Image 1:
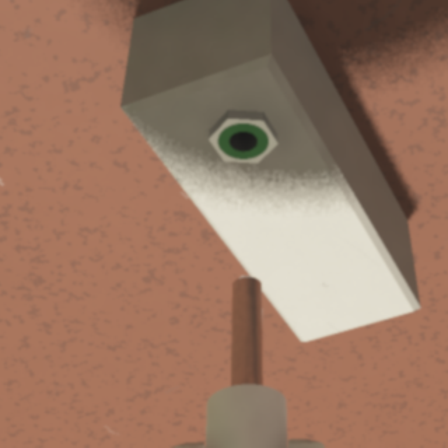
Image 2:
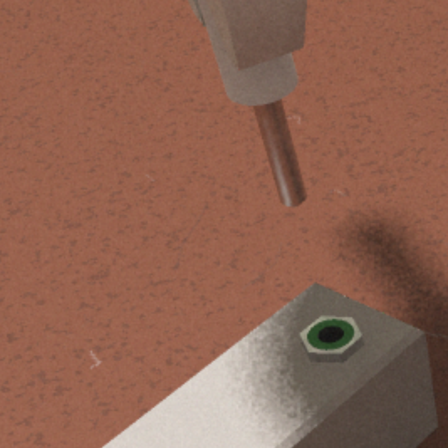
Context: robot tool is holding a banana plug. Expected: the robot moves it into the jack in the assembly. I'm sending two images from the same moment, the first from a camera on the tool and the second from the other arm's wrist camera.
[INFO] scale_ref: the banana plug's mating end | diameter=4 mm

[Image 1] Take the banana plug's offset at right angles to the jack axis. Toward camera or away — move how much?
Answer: 1.2 mm toward the camera.
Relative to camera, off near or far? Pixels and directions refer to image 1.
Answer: Far
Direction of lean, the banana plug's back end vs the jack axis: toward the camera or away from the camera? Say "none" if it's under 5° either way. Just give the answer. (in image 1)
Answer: none
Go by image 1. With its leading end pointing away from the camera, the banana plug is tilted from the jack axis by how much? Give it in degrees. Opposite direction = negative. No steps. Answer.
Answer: -2.7
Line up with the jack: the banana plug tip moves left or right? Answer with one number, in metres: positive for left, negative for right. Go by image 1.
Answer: +0.0008
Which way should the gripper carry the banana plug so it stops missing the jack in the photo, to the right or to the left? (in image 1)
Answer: It should carry it to the left.
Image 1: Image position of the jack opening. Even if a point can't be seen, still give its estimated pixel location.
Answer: (243, 141)
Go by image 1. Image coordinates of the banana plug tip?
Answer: (247, 281)
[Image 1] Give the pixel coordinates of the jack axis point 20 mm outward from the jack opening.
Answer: (241, 242)
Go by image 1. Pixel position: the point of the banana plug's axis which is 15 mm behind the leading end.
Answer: (246, 381)
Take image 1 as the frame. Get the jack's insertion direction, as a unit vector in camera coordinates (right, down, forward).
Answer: [-0.06, -0.68, 0.73]
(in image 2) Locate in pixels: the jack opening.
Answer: (330, 334)
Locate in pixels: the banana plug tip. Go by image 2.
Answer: (294, 201)
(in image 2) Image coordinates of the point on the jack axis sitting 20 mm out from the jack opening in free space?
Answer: (307, 230)
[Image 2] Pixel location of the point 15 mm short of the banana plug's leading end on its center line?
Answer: (268, 106)
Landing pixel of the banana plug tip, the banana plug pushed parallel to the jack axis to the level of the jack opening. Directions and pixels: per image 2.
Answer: (325, 339)
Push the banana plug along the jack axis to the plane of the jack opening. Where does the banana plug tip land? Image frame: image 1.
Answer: (248, 146)
